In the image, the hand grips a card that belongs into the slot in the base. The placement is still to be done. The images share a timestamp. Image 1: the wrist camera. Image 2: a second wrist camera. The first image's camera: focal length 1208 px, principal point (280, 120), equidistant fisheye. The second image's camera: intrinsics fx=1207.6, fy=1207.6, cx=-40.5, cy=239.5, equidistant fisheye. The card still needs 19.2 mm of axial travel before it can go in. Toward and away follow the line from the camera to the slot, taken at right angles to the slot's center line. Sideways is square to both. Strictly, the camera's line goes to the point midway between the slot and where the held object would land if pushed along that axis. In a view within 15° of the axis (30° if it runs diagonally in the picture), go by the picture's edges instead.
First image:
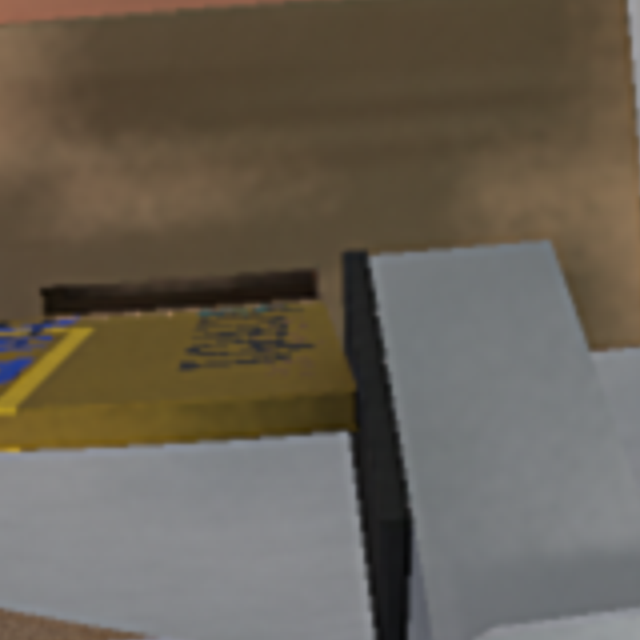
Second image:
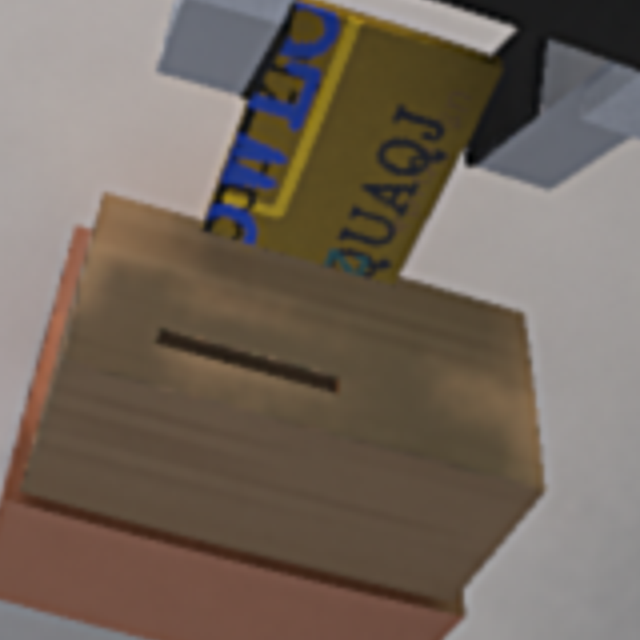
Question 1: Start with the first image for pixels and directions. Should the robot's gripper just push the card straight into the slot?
Yes. It's lined up and straight, so push it straight in.
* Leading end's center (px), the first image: (159, 327)
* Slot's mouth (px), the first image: (178, 294)
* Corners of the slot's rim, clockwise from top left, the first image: (39, 288), (316, 269), (319, 299), (42, 318)
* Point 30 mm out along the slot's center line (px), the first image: (144, 353)
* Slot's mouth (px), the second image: (249, 360)
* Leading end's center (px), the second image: (299, 253)
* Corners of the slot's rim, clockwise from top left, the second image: (159, 327), (339, 377), (338, 392), (156, 342)
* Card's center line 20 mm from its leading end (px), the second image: (358, 119)
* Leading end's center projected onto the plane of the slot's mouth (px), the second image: (249, 360)
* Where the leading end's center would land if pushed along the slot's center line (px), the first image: (178, 294)
